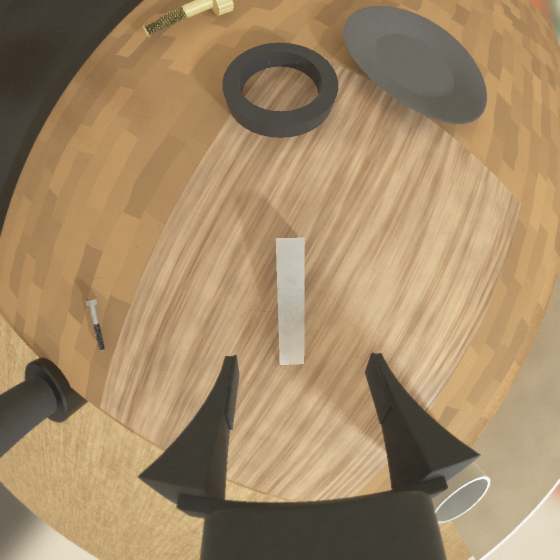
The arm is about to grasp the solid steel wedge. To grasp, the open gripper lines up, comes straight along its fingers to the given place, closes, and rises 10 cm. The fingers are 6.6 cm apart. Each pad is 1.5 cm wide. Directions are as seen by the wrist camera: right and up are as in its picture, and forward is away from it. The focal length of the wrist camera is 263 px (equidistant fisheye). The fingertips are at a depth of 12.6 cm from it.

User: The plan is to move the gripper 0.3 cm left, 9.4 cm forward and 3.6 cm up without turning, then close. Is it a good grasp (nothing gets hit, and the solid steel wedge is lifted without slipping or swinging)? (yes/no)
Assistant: yes

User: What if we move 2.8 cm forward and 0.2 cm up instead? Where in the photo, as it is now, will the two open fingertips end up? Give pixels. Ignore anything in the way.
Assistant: [245, 347] and [353, 345]

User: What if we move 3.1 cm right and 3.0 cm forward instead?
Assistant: [296, 350] and [396, 345]
